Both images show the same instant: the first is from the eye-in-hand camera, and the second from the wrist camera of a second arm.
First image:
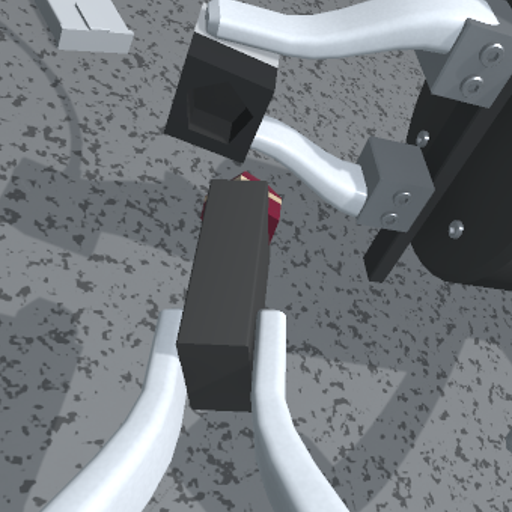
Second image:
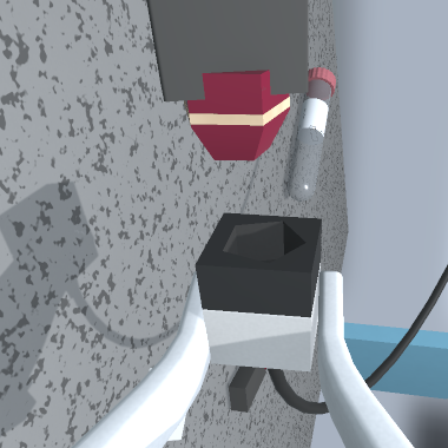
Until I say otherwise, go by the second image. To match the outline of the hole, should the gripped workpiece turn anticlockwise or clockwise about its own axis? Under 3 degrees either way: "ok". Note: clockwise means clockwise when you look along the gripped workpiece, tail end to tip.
clockwise
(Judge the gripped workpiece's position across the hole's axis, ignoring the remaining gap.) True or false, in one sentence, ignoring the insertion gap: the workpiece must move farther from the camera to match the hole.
True, it must move farther from the camera.
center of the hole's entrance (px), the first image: (217, 113)
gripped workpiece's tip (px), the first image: (246, 190)
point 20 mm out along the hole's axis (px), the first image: (204, 169)
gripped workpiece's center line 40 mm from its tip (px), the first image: (222, 345)
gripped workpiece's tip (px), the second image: (237, 150)
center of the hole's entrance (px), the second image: (263, 239)
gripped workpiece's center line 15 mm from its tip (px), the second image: (228, 34)
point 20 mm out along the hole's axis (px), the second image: (257, 132)
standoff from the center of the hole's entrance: 20 mm
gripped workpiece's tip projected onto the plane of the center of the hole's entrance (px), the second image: (247, 267)
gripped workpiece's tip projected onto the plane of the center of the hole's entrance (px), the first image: (255, 132)
